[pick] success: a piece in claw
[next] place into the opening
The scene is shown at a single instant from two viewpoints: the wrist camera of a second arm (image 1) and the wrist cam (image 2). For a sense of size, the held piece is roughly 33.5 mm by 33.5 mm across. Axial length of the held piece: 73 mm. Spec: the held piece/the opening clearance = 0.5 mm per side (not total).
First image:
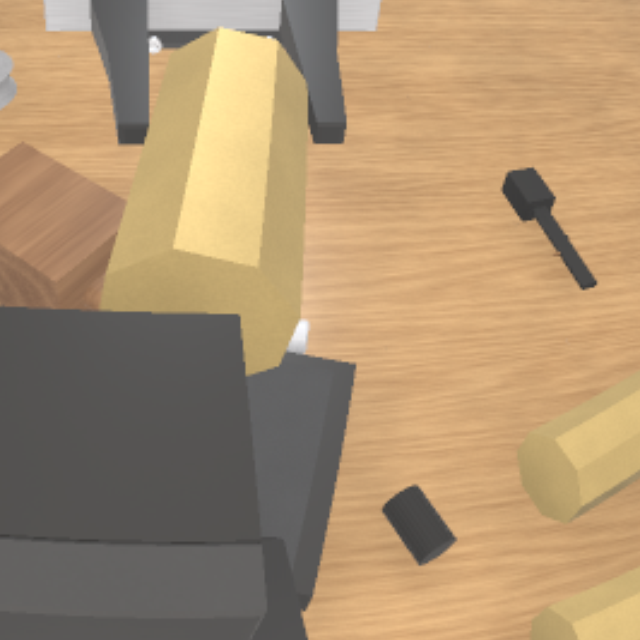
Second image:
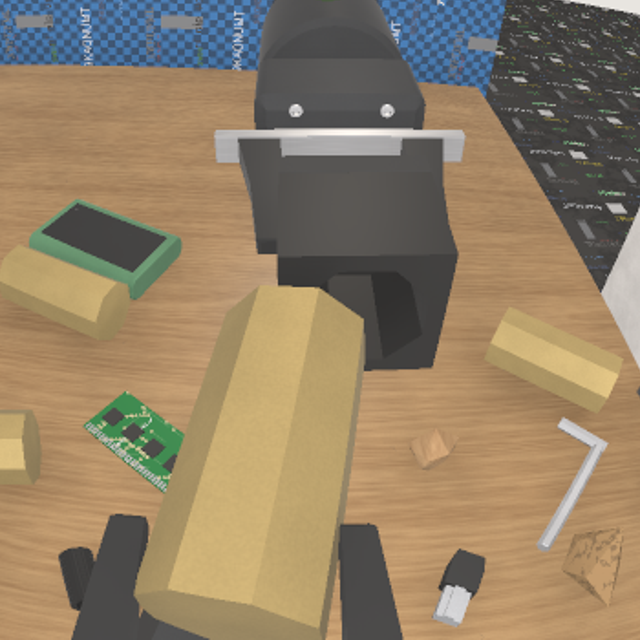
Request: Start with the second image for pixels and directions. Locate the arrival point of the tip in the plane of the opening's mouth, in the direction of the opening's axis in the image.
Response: (296, 303)

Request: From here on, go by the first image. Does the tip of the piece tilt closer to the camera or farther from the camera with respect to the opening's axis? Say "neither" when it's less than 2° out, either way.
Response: neither

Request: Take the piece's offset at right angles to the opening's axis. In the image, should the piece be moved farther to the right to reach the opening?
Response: No

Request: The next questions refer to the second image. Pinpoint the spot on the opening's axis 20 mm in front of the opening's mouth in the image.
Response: (370, 377)

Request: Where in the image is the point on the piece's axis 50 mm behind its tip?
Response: (254, 519)

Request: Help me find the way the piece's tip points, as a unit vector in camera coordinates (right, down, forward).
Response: [0.17, -0.58, 0.80]

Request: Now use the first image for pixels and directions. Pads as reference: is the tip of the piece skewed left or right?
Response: Left

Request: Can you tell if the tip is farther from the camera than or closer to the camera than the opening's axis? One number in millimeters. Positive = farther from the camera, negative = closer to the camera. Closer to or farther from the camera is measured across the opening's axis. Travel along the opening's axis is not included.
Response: -5.6

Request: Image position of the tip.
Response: (195, 323)

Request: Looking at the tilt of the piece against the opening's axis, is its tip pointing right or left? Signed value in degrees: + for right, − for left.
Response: -10

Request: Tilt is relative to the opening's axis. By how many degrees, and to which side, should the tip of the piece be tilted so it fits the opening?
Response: 10° to the right

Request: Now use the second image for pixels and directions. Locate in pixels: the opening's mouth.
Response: (362, 319)

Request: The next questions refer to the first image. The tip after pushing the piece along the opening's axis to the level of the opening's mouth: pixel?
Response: (198, 376)

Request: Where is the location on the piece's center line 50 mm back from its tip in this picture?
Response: (224, 149)

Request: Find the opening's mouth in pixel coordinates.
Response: (88, 395)

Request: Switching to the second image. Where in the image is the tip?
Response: (296, 335)

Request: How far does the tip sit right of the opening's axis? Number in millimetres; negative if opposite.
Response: -17.3
